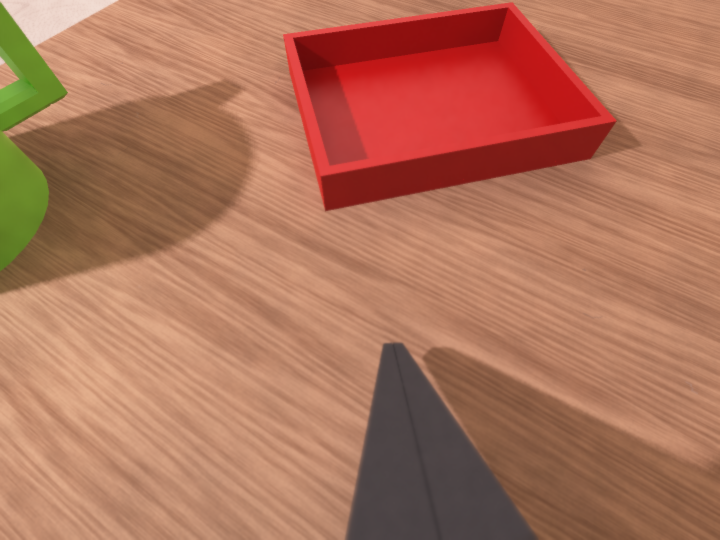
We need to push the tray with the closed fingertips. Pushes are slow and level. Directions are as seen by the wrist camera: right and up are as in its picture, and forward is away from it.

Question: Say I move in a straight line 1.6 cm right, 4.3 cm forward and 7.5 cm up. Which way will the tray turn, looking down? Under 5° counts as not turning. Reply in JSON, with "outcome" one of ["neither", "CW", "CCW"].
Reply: {"outcome": "neither"}

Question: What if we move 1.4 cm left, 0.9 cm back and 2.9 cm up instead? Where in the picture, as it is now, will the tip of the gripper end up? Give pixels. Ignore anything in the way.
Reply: [340, 245]

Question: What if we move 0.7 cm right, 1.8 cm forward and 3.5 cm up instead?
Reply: [409, 231]

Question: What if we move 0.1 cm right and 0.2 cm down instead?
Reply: [394, 355]
